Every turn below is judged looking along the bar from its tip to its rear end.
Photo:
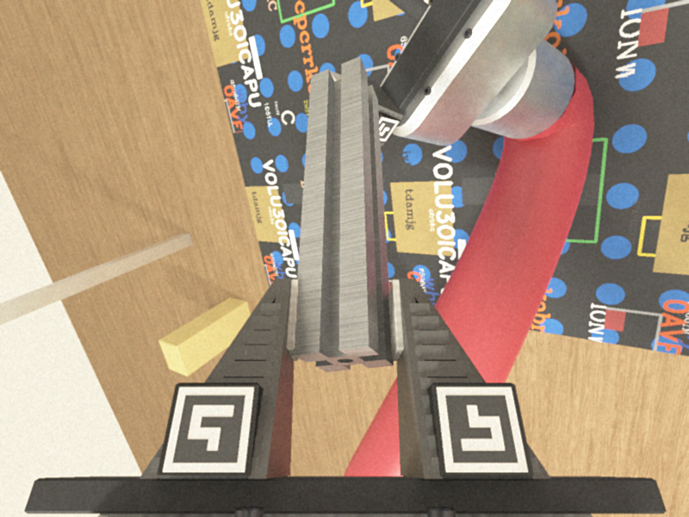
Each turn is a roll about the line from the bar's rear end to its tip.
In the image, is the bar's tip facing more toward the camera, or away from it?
Away

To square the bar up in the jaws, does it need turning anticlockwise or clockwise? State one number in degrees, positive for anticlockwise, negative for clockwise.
23
